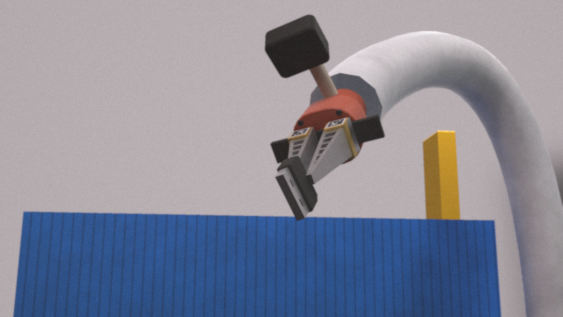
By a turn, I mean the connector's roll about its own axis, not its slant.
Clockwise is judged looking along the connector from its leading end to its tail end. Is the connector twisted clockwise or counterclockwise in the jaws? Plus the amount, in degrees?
6° counterclockwise

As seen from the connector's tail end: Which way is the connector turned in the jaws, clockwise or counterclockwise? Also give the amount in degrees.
6° clockwise

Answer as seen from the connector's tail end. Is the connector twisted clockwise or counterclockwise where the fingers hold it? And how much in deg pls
6° clockwise
